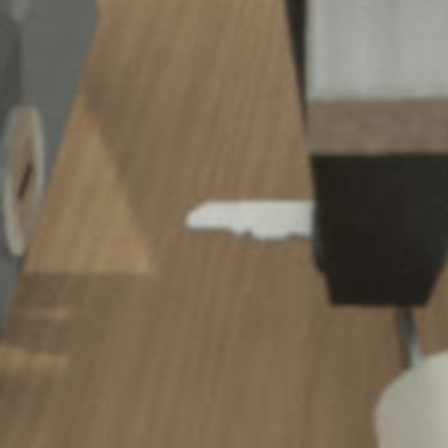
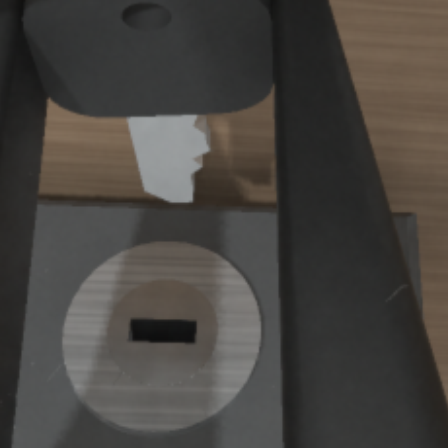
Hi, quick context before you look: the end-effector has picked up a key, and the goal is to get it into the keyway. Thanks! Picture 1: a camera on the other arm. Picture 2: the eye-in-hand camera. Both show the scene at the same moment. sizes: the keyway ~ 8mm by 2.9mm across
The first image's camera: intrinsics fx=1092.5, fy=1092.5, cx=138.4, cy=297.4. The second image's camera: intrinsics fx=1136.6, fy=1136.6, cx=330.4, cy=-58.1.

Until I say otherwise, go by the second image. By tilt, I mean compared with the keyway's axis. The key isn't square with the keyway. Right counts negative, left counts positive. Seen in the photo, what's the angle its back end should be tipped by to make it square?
-4°
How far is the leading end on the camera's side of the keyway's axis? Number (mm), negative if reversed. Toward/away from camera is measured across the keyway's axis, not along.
-3.2
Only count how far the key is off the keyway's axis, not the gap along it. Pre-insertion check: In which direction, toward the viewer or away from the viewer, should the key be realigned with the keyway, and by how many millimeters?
Toward the viewer, 3.2 mm
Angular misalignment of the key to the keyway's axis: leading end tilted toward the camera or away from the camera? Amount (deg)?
away, 4°
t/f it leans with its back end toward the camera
true
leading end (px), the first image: [188, 224]
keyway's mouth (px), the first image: [25, 181]
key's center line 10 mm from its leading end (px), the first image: [252, 224]
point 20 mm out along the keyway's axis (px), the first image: [149, 193]
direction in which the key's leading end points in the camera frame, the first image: [-0.99, -0.01, 0.16]
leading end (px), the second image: [182, 192]
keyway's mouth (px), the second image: [162, 331]
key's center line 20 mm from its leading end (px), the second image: [165, 96]
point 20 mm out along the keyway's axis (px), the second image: [158, 252]
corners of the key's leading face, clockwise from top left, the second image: [172, 183], [193, 183], [193, 201], [172, 202]
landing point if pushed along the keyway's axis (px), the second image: [185, 303]
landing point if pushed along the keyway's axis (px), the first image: [24, 208]
